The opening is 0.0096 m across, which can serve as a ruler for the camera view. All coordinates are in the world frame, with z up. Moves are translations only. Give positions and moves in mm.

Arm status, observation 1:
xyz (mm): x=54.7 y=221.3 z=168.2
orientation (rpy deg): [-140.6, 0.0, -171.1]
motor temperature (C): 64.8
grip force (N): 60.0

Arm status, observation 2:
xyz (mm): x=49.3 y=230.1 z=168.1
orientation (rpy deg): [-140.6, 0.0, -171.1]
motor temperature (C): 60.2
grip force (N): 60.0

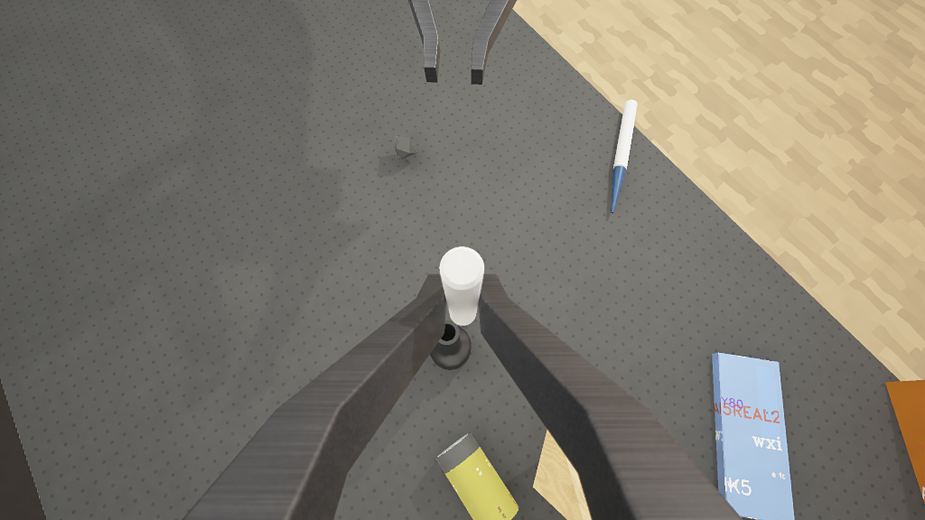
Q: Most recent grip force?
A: 60.0 N
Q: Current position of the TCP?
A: x=49.3 y=230.1 z=168.1
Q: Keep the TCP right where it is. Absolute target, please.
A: x=49.3 y=230.1 z=168.1
